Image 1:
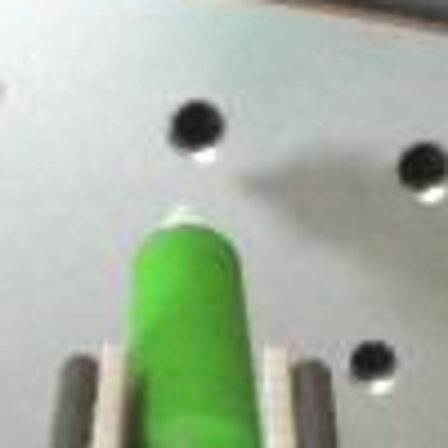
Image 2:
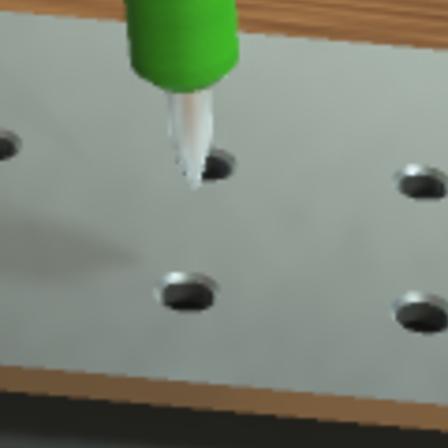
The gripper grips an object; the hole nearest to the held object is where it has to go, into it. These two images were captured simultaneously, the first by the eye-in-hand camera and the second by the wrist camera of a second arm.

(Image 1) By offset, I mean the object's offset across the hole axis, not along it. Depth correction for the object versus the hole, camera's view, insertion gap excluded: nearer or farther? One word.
nearer
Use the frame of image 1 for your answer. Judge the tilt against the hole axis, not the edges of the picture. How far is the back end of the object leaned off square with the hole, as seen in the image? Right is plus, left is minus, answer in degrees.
7°
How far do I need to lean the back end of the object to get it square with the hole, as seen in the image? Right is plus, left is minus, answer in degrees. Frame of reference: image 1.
-7°
